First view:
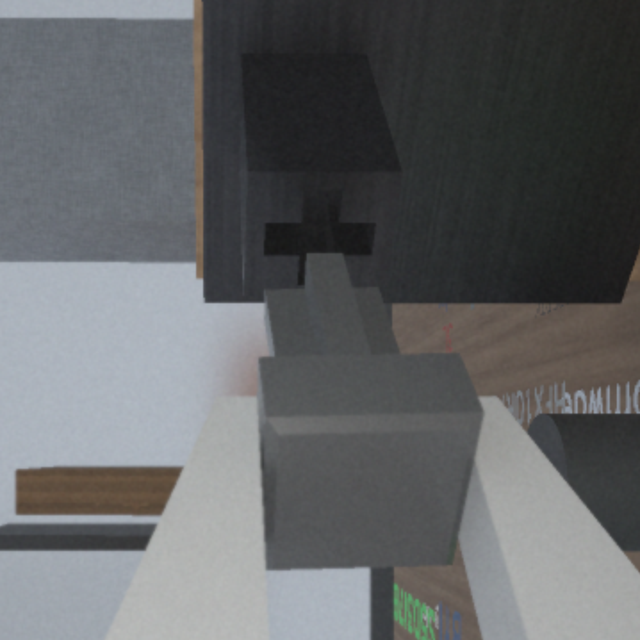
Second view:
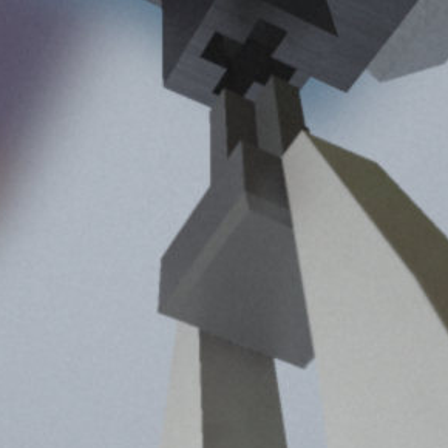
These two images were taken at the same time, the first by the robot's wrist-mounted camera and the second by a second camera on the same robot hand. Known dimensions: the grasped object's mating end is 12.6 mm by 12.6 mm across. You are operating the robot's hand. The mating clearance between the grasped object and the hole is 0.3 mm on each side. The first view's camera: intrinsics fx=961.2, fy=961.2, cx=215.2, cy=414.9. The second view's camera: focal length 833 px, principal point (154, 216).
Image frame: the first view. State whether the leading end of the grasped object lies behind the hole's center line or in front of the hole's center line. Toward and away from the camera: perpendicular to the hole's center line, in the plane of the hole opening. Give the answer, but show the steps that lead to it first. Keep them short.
The first view: tip at (320, 303), hole at (319, 239)
The second view: tip at (259, 119), hole at (248, 63)
Let g be the gap along the axis, d the offset away from the first view's camera, and s the offset to the right in the first view
s ≈ -0.9 mm
In the first view it looks 7.0 mm out along the axis: 0.52 g + 0.85 d + 0.01 s = 7.0
In the second view it looks 0.2 mm across the axis (right is positive): 0.89 d + 0.46 s = 0.2
Solving: g = 12.4 mm, d = 0.7 mm
So: behind

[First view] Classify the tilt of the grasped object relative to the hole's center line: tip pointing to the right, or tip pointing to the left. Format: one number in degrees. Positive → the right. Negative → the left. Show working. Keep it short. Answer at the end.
Tip at (320, 303)
30 mm back along its center line: (362, 482)
If it were straight, that would be at (348, 499)
The difference has a component of 16.0 px to the right
At about 11.53 px/mm, that's 16.0 / 11.53 = 1.4 mm
Its rear end leans asin(1.4 / 30) = 3° that way, so its tip points to the left
So: -3

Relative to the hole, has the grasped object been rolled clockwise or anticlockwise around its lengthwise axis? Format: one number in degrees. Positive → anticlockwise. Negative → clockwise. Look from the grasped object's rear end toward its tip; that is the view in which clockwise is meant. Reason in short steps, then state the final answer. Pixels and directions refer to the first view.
Across its tip, its midline runs from (264, 304) to (376, 302)
Matched to the hole, that would run from (264, 304) to (376, 302)
So it's rolled about 0°
So: 0
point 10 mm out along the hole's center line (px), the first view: (326, 286)
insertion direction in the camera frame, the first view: [0.00, -0.66, 0.75]
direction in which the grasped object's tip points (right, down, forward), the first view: [-0.03, -0.61, 0.79]
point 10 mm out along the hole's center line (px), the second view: (255, 103)
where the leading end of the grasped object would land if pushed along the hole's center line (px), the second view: (251, 69)
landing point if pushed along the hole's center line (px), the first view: (312, 245)

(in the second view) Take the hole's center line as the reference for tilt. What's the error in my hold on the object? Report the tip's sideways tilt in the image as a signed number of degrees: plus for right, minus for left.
2°

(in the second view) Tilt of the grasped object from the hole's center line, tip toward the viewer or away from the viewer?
away
